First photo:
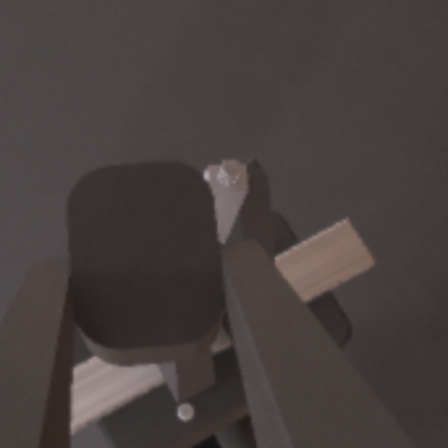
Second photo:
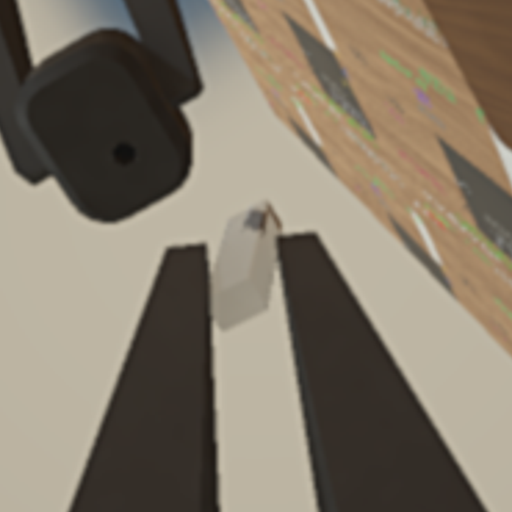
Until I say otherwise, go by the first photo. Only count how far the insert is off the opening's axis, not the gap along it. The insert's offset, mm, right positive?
13.1 mm
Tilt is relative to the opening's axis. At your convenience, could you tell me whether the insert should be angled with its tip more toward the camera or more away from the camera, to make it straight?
Toward
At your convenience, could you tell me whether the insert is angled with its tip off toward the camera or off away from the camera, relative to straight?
Away
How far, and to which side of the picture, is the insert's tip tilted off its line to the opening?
7° to the right
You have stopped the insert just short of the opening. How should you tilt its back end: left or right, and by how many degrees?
Right, 7°
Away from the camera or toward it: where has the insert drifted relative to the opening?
Away from it
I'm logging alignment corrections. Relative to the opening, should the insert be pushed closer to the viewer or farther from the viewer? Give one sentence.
It should be pushed closer to the viewer.
